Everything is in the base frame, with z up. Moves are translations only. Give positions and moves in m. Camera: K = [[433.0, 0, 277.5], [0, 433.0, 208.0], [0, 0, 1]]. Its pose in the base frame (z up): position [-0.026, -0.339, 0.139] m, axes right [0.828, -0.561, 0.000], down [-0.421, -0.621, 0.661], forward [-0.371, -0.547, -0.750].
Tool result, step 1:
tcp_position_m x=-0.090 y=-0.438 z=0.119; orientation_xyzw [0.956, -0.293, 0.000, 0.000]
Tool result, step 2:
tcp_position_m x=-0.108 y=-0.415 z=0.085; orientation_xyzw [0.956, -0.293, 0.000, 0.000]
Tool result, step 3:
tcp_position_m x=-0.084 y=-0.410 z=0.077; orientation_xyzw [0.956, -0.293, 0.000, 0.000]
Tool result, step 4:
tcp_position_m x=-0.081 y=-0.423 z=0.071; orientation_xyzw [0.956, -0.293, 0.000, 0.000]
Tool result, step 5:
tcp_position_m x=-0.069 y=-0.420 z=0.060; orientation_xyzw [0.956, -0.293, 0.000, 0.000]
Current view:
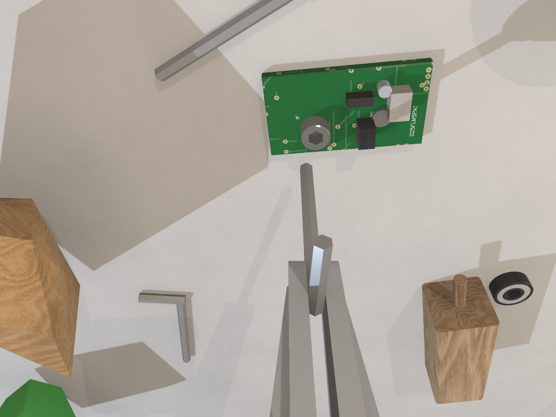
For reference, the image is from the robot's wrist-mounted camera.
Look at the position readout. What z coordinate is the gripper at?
0.060 m
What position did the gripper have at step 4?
x=-0.081 y=-0.423 z=0.071
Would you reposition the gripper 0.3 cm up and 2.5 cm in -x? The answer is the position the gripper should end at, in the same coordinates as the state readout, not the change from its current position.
x=-0.094 y=-0.420 z=0.063
